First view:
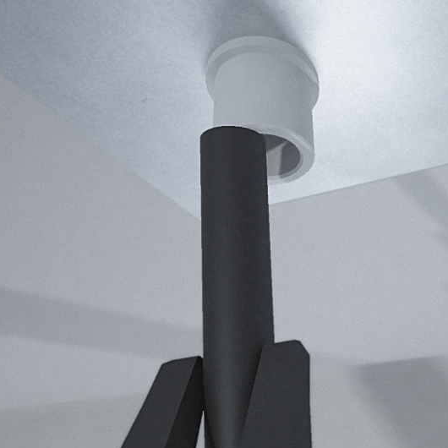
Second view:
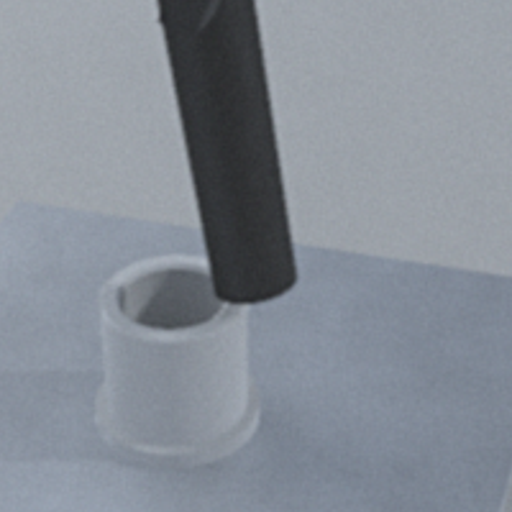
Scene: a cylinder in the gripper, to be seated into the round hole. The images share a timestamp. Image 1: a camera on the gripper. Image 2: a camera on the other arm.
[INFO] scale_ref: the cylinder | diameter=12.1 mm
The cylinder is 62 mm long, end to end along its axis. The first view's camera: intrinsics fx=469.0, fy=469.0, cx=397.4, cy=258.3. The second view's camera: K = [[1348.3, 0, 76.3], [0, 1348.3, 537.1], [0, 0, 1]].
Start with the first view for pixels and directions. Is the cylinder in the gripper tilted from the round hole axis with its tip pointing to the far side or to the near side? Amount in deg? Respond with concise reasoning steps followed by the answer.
If it were straight, the cylinder would be seen about 52° from end-on
It's seen about 63° from end-on
Its rear end leans 63 - 52 = 11° to the far side, so its tip points to the near side
So: near side, 11°
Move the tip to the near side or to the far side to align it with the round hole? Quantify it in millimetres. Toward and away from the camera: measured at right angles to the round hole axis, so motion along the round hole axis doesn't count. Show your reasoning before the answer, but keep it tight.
The first view: tip at [233, 141], round hole at [264, 158]
The second view: tip at [255, 283], round hole at [172, 295]
Let g be the gap along the axis, d the offset away from the first view's camera, and s the offset to the right in the first view
s ≈ -6.2 mm
In the first view it looks -3.0 mm out along the axis: 0.81 g + 0.59 d + 0.02 s = -3.0
In the second view it looks 11.8 mm across the axis (right is positive): -0.64 d - 0.77 s = 11.8
Solving: g = 4.4 mm, d = -11.0 mm
So: far side, 11.0 mm
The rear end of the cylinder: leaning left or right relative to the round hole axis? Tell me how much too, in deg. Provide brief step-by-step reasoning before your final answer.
Tip at [233, 141]
50 mm back along its center line: [241, 409]
If it were straight, that would be at [225, 408]
The difference has a component of 14.3 px right
At about 6.57 px/mm, that's 14.3 / 6.57 = 2.2 mm
Its rear end leans asin(2.2 / 50) = 3° that way, so its tip points left
So: right, 3°
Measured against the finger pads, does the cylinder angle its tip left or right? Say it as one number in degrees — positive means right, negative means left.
3
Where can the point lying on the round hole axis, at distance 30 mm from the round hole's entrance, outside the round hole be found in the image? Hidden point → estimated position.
[265, 284]
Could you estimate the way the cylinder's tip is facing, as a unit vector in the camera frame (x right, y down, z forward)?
[-0.10, -0.97, 0.21]
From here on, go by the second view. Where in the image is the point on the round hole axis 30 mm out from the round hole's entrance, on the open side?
[165, 107]
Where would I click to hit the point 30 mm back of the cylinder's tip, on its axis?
[219, 79]
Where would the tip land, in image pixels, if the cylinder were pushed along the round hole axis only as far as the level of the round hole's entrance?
[255, 309]
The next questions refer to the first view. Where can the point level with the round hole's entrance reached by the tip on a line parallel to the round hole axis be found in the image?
[234, 122]
